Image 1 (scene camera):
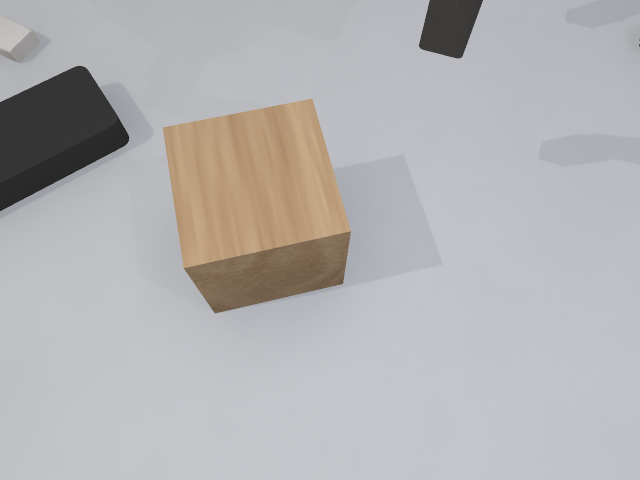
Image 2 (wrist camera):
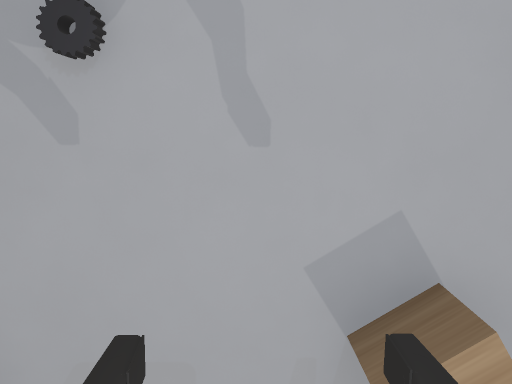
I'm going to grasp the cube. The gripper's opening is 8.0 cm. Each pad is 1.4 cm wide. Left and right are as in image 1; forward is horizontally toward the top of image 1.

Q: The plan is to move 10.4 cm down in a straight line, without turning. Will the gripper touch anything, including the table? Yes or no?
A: Yes
